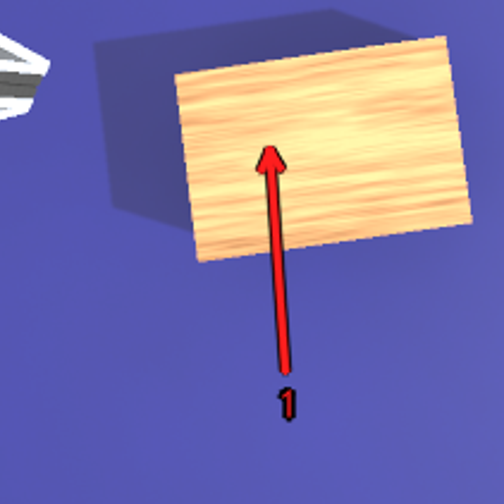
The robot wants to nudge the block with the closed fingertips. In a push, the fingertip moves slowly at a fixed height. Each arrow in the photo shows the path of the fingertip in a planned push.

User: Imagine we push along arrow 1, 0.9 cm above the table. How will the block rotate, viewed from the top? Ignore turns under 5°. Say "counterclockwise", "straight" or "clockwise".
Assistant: clockwise
